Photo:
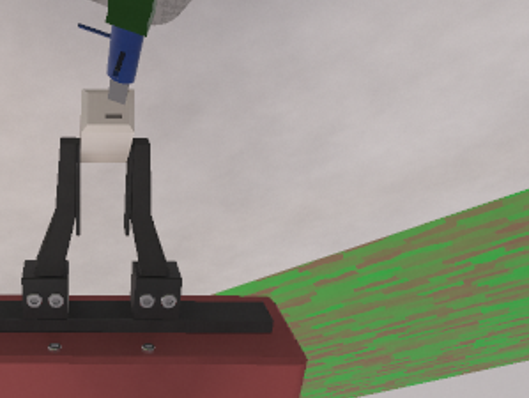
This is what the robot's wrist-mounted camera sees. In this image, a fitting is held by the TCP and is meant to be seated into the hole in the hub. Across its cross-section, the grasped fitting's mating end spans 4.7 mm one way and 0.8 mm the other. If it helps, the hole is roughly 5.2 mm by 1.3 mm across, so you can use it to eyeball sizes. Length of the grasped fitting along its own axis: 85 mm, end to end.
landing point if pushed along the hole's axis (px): (110, 137)
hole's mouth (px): (113, 116)
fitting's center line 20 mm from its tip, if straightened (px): (122, 65)
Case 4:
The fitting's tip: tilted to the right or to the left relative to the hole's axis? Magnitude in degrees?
0 degrees
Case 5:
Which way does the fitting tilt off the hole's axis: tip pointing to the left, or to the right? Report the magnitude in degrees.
0 degrees
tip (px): (116, 100)
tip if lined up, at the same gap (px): (120, 76)
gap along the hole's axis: 0.0275 m
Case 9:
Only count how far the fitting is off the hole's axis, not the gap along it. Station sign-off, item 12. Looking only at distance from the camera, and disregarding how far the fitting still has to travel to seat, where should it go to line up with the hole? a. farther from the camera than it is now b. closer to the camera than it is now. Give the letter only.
a
